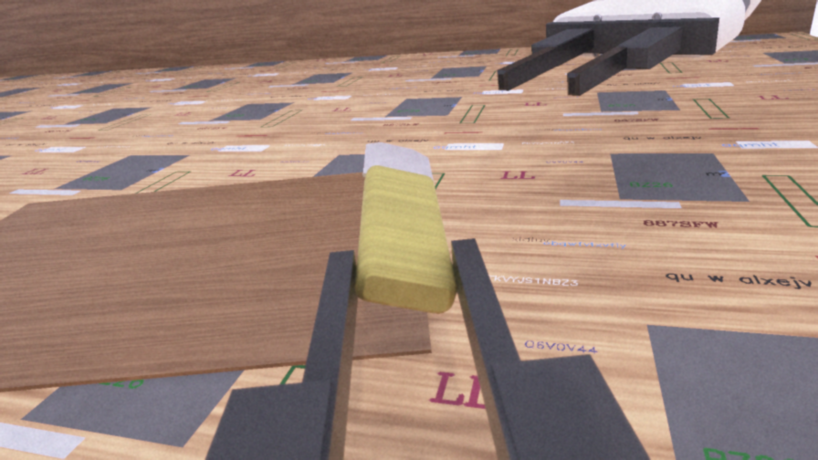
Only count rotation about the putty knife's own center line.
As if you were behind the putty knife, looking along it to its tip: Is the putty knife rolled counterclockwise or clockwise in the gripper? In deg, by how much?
18° clockwise
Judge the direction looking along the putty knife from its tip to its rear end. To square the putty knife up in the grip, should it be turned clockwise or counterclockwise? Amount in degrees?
18° clockwise
